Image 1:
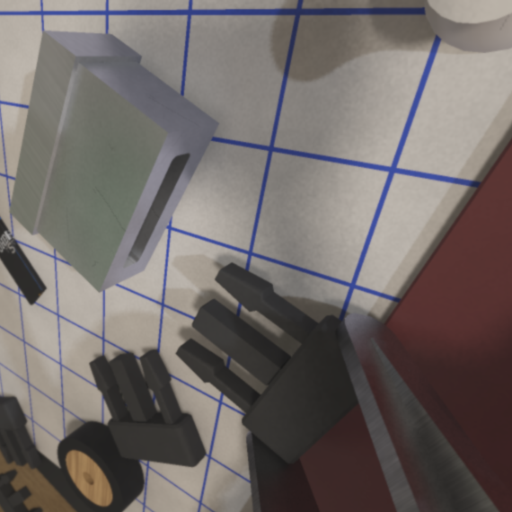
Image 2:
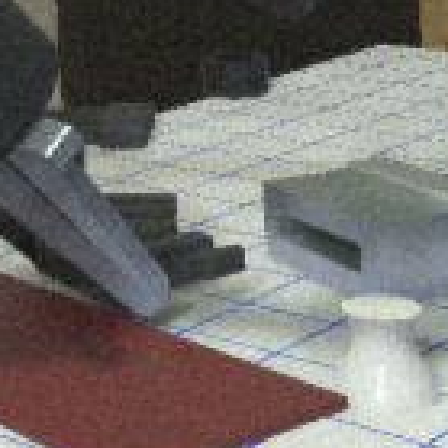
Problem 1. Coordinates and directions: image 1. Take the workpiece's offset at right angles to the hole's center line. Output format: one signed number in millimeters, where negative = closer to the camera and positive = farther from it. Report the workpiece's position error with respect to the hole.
8.4

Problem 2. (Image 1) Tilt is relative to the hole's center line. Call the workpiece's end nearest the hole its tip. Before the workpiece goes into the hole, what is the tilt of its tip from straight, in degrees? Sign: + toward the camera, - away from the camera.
-3.1°

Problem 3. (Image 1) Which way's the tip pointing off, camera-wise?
Away from the camera.

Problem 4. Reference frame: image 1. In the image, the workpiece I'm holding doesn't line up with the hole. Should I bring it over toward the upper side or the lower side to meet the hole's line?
upper

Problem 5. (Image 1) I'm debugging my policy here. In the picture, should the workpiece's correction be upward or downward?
Upward

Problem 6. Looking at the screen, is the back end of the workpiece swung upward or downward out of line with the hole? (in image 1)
upward

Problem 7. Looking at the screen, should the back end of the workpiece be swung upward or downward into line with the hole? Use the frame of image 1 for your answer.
downward

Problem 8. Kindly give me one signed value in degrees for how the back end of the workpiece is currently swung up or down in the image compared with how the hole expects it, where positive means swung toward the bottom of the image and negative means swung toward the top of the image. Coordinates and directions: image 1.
-4.8°
